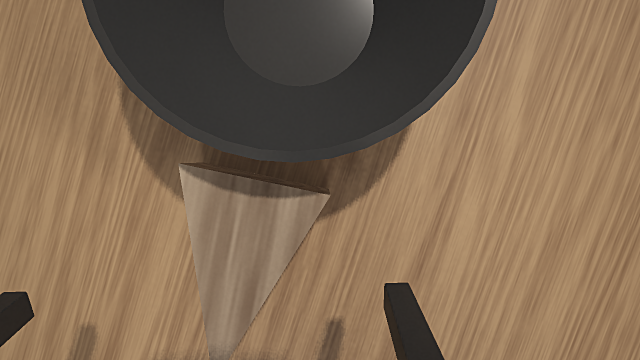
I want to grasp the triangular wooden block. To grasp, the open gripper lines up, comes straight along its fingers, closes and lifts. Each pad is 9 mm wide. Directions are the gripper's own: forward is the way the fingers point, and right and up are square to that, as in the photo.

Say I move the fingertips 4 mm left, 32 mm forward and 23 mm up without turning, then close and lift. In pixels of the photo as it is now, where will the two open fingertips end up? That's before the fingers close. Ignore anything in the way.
[68, 196] and [358, 189]

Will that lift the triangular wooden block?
No

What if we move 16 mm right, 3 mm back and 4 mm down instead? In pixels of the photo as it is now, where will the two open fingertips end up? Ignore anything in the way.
[81, 321] and [440, 313]

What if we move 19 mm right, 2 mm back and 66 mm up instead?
[30, 74] and [473, 63]
